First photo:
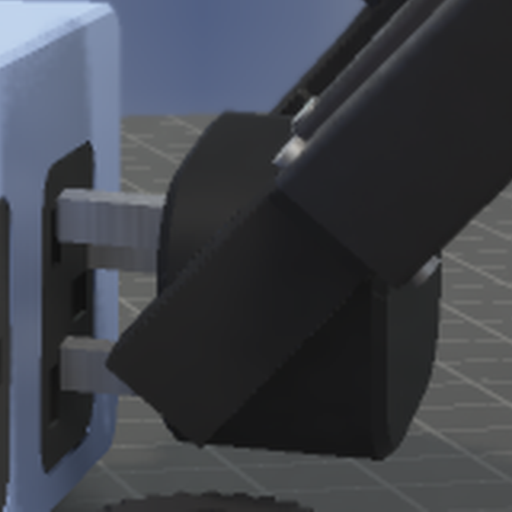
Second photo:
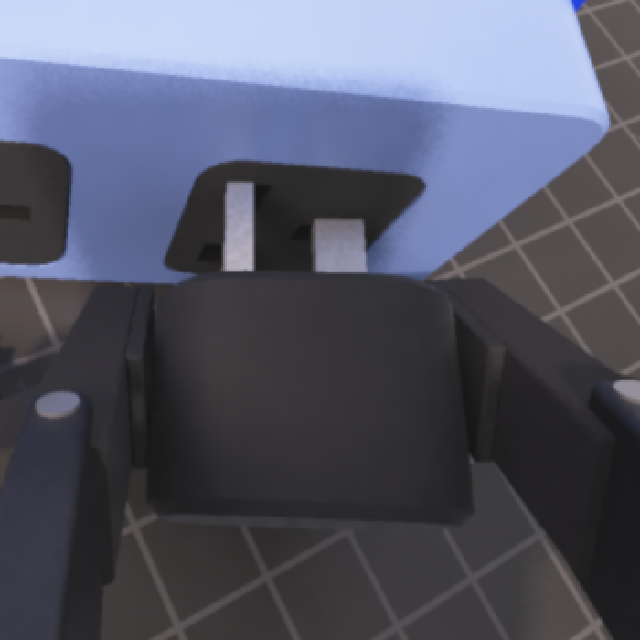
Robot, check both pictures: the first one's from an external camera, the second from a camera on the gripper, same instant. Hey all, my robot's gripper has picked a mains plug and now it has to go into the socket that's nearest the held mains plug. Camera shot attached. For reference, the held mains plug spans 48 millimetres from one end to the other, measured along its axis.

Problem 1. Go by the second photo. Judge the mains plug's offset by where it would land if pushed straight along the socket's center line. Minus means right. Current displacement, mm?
-2 mm
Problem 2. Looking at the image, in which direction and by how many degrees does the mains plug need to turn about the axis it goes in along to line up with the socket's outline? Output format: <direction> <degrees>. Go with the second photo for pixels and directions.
clockwise 13
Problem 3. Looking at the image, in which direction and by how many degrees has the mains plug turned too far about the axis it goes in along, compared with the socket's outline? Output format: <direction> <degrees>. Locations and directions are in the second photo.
counterclockwise 13
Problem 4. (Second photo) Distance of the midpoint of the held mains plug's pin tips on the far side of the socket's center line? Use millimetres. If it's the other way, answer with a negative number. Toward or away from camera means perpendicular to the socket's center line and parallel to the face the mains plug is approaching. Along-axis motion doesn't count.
-6
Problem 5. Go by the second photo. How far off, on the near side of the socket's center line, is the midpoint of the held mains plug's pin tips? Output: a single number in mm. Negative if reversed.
+6
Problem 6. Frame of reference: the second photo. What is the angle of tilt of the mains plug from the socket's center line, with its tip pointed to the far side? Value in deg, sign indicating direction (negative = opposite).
-1
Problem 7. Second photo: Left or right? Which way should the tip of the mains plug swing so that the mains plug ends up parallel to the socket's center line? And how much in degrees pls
4° left
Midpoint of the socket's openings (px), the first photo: (68, 305)
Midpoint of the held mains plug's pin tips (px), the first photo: (77, 263)
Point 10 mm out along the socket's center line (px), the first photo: (138, 307)
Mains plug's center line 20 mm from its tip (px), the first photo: (215, 275)
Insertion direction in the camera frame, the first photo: [-0.99, -0.01, 0.15]
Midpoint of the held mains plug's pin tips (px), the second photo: (292, 221)
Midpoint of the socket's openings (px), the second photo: (281, 231)
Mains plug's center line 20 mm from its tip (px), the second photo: (294, 334)
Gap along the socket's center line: 1 mm
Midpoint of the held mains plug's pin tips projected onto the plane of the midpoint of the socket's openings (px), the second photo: (291, 215)
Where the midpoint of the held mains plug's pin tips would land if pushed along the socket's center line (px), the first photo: (69, 263)
